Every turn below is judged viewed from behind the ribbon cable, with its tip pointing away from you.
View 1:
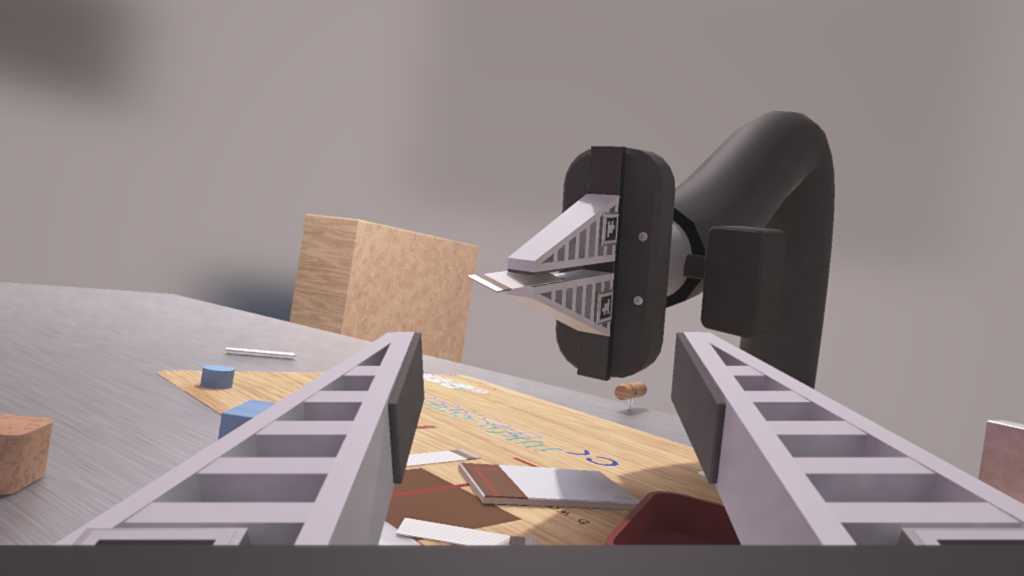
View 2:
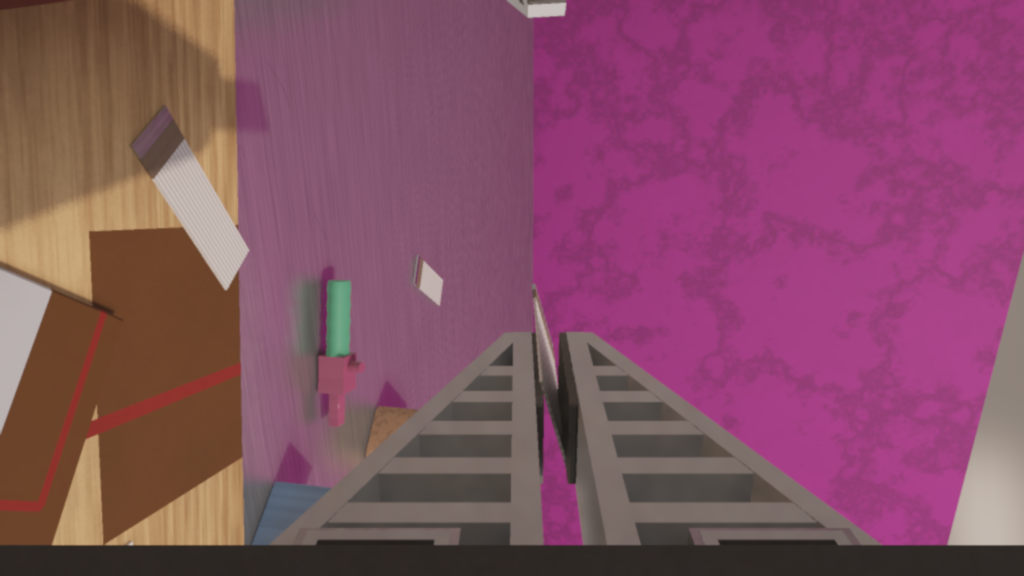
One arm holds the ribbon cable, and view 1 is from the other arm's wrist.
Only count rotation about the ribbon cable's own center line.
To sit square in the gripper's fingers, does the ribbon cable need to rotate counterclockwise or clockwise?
Clockwise
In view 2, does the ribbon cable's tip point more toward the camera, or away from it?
Away
